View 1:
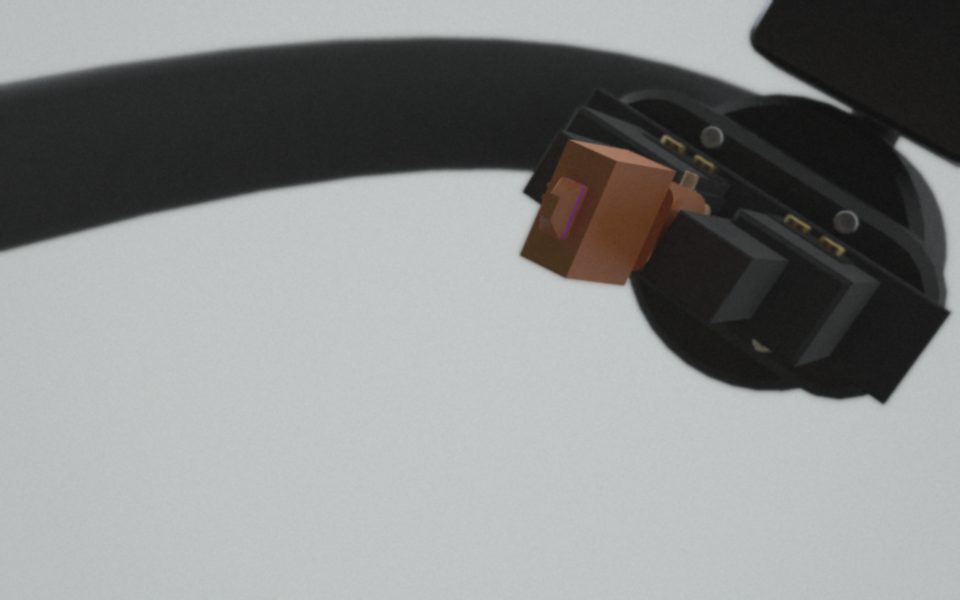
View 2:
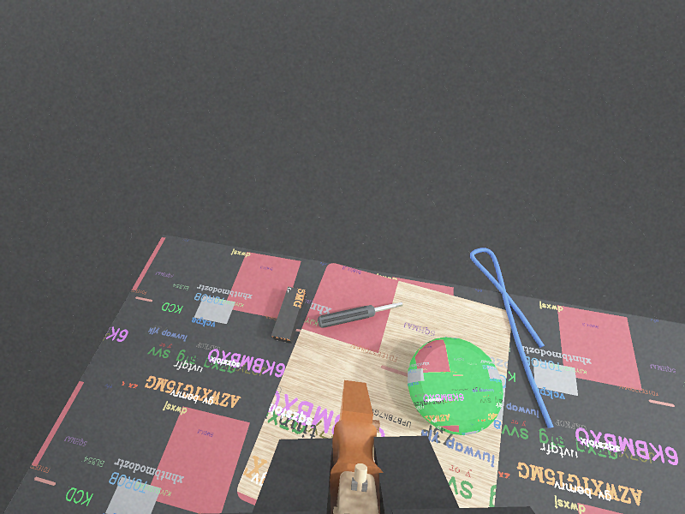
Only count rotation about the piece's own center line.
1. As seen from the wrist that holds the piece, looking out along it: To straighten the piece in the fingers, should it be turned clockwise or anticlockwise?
anticlockwise

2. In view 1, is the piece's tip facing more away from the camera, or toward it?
toward
